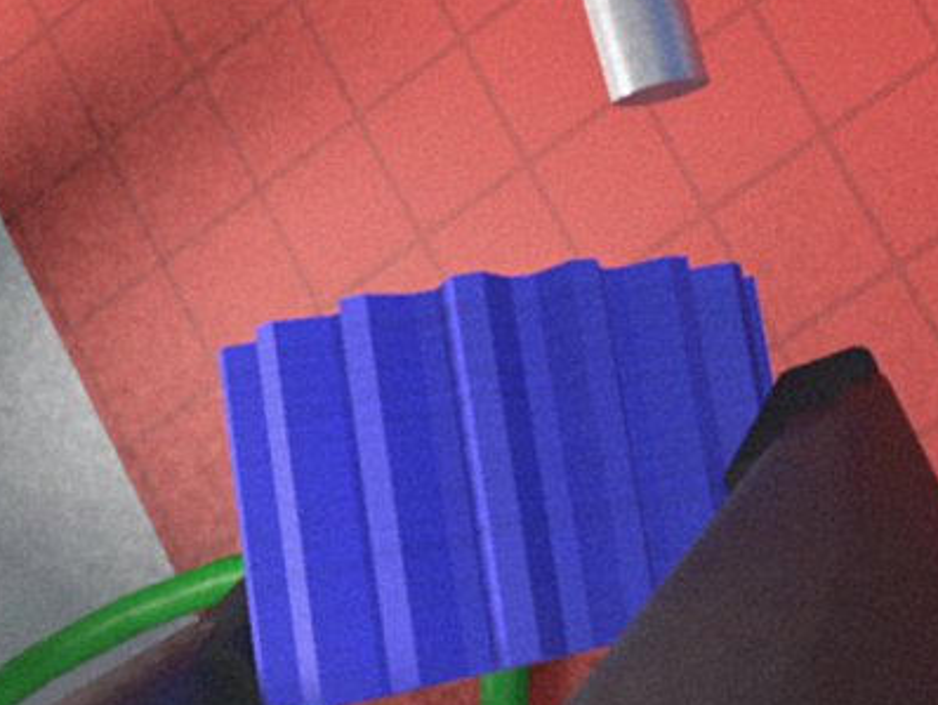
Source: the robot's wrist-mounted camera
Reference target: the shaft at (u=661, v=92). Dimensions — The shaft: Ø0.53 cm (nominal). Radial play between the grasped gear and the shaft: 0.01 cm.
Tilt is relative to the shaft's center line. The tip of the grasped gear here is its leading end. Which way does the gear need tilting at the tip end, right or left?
Left
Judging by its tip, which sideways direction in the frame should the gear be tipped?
Left
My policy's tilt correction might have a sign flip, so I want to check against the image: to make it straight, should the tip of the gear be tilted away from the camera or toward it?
The tip should be tilted toward the camera.
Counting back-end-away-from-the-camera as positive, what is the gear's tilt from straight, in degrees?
-5 degrees
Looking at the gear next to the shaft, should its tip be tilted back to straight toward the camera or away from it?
Its tip should be tilted back toward the camera.
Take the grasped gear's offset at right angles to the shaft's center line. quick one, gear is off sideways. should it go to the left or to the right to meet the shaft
to the right
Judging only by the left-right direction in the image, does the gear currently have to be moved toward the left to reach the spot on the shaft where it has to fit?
No
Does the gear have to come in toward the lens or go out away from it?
in
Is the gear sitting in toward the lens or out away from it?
out
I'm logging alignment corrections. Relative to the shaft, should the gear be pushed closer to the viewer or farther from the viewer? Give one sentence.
It should be pushed closer to the viewer.
